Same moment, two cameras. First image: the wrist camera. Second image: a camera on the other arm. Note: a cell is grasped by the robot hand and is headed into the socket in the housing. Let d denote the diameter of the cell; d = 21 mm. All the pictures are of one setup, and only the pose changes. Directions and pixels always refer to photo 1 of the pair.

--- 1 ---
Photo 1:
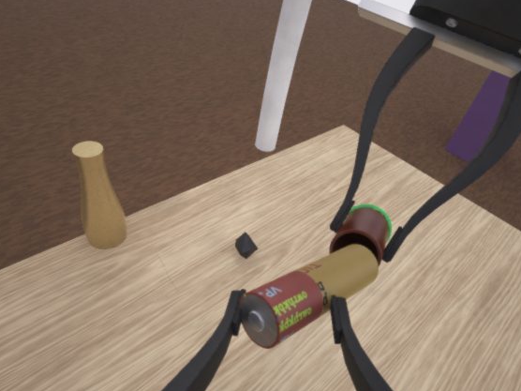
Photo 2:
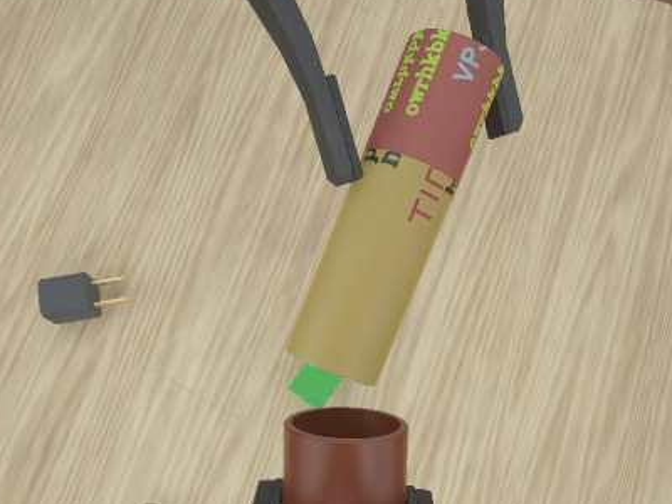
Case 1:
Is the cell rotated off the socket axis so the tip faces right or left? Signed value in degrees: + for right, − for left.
21
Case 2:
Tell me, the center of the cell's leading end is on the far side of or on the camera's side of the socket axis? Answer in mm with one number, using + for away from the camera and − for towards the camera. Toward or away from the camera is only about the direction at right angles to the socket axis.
-1.4
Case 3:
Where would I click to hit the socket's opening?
[354, 253]
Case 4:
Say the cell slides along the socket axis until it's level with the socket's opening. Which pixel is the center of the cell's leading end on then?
[362, 254]

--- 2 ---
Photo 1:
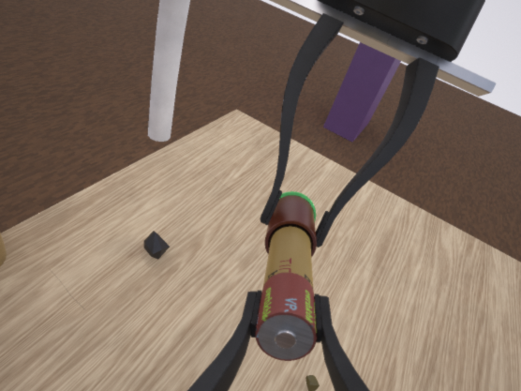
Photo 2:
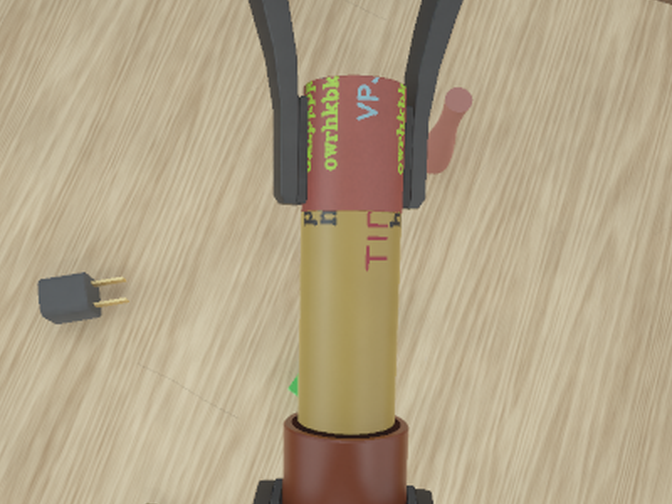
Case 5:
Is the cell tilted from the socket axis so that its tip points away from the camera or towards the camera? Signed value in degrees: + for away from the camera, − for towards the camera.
0
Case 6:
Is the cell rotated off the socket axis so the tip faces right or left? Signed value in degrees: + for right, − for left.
0
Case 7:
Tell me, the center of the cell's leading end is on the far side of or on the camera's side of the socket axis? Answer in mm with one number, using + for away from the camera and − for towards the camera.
0.0
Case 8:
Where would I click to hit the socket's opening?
[290, 244]
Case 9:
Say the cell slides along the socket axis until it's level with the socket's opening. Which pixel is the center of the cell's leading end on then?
[290, 244]

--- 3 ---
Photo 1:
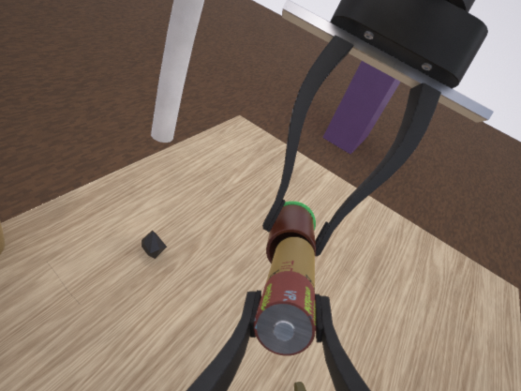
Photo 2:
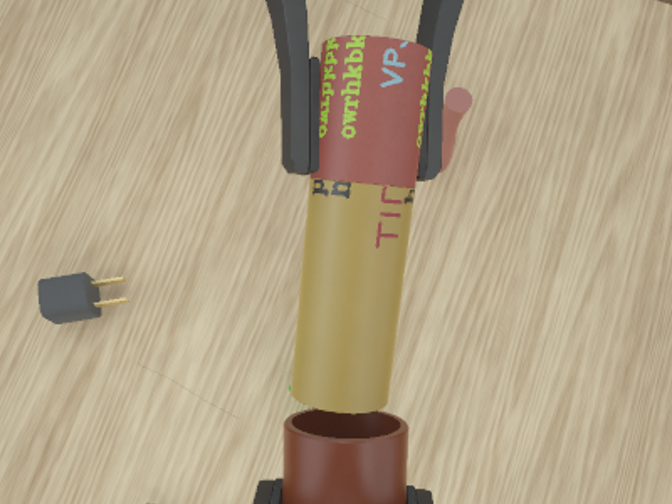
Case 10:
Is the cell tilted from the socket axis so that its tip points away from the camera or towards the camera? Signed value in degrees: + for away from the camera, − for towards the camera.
6
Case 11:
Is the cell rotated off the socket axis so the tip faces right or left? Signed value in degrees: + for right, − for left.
2
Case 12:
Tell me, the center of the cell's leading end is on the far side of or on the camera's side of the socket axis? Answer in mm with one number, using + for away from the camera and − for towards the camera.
-1.0
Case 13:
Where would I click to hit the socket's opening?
[290, 251]
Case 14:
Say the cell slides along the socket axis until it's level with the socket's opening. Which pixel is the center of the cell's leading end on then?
[294, 250]
